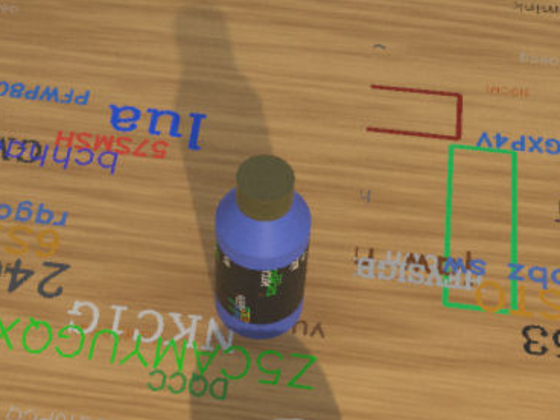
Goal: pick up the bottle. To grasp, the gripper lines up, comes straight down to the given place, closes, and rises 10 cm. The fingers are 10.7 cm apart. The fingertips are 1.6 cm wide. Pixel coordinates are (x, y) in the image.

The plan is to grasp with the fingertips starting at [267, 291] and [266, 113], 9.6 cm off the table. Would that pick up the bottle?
Yes.
